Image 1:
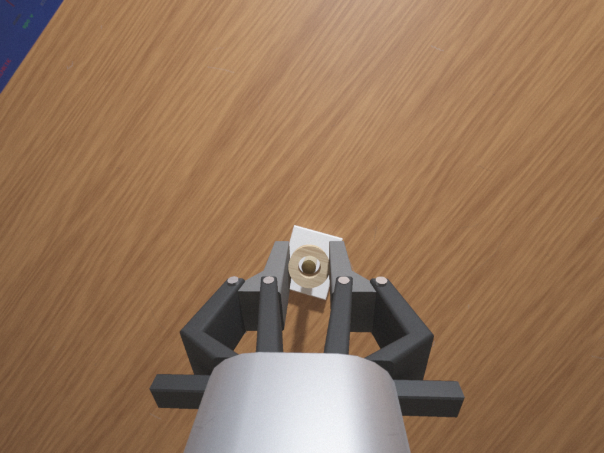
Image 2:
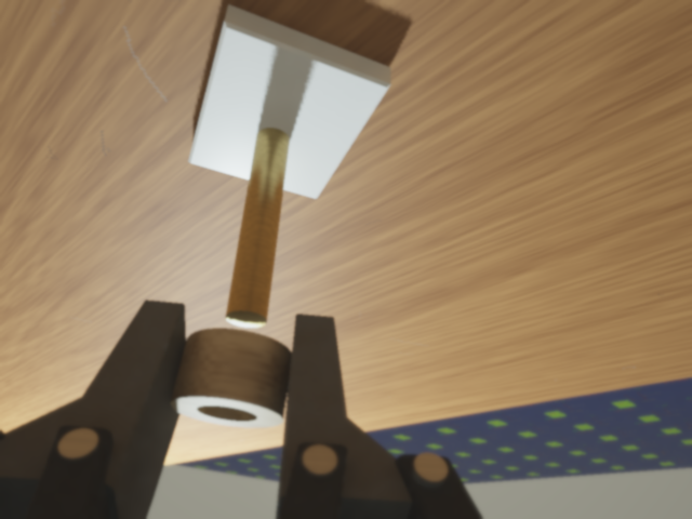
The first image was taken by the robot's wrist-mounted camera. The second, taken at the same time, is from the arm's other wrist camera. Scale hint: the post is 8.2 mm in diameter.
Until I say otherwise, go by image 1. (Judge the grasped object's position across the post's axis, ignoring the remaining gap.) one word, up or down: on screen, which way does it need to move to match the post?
down
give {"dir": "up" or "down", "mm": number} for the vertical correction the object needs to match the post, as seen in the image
{"dir": "down", "mm": 2.8}
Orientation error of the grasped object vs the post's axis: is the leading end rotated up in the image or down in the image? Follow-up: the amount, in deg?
0°
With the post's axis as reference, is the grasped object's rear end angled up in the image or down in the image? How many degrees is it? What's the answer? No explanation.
0°
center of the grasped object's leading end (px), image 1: [309, 263]
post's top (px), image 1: [308, 267]
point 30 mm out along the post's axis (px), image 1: [305, 277]
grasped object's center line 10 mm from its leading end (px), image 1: [309, 266]
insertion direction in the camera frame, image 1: [0.07, -0.01, 1.00]
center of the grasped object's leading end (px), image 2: [240, 348]
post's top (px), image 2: [246, 319]
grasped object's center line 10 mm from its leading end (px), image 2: [230, 398]
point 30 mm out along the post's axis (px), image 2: [222, 481]
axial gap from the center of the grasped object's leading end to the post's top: 5.1 mm
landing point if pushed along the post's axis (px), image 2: [244, 324]
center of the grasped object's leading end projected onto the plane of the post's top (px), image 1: [309, 262]
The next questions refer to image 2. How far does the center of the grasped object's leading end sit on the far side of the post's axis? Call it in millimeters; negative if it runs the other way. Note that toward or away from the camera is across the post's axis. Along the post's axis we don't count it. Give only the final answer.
2.8
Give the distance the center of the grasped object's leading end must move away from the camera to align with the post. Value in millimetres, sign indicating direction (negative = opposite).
-2.8
